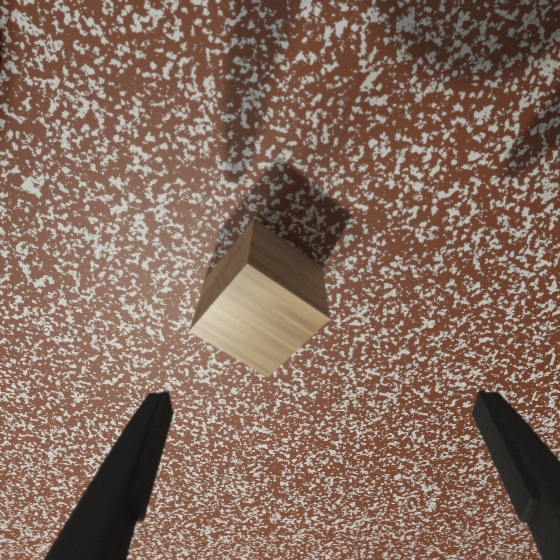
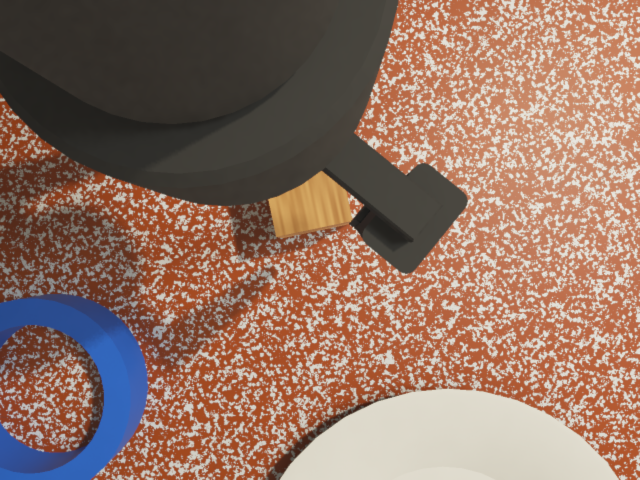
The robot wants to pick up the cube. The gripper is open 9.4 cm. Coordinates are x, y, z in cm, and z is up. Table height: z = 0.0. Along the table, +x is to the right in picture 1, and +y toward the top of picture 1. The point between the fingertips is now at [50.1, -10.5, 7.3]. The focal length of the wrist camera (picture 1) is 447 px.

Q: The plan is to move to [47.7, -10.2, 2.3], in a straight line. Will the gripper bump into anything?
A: No.

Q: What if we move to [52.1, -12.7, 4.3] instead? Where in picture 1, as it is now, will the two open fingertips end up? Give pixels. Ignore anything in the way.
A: [245, 382] and [484, 382]

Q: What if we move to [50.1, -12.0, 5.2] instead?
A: [189, 385] and [444, 384]
